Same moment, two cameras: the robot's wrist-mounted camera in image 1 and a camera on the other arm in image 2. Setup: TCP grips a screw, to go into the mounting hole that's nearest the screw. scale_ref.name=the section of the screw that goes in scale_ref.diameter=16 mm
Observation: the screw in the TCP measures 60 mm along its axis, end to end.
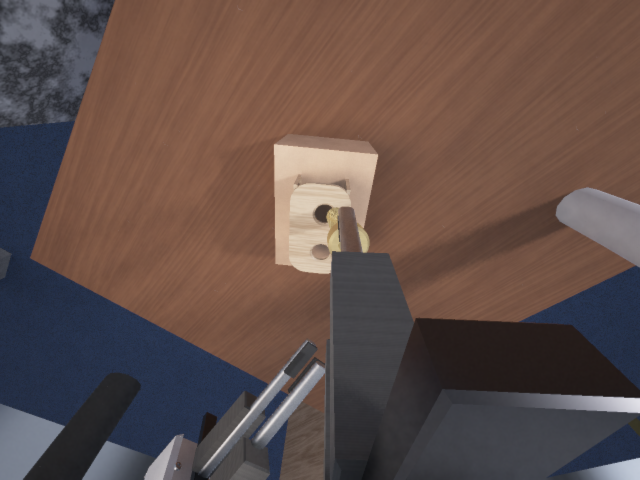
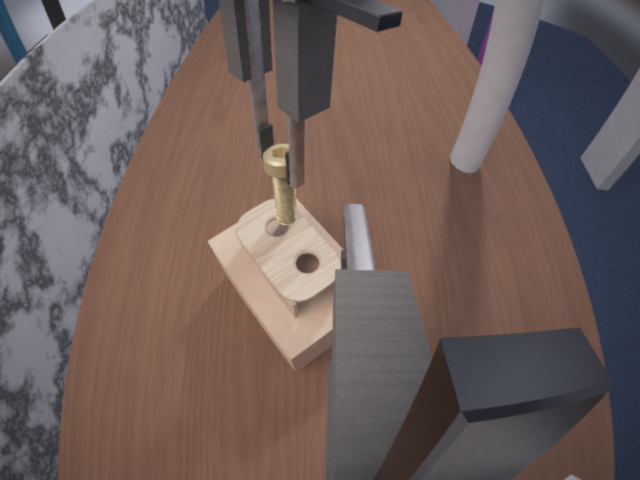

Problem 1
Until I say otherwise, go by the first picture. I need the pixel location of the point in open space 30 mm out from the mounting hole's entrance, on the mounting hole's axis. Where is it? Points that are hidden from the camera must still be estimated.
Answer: [323, 232]

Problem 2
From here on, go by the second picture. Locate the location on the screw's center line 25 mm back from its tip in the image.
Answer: [284, 193]

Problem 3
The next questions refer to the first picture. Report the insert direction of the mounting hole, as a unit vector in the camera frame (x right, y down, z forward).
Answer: [0.05, -0.50, 0.86]

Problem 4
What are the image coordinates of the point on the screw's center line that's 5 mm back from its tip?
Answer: [336, 218]

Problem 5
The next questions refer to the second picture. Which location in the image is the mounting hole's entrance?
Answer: [277, 225]

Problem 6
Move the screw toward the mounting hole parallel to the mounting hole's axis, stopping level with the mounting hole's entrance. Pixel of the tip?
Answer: [287, 219]

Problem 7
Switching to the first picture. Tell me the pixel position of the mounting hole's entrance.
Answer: [324, 214]

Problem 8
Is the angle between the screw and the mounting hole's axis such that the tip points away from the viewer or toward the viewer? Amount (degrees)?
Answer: 8° away

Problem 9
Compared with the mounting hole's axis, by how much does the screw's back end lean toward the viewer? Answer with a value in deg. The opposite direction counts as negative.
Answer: +8

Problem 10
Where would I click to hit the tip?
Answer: [335, 216]

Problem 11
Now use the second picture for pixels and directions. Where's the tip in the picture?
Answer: [286, 218]

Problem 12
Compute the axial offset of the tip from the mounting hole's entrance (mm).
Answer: 1.5

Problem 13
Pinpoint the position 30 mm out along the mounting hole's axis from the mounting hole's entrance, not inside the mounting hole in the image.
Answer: [273, 201]

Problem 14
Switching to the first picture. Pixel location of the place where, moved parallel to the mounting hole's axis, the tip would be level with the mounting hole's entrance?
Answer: [335, 215]

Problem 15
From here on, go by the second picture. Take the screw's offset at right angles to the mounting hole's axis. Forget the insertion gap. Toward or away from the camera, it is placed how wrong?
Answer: Too far away from the camera
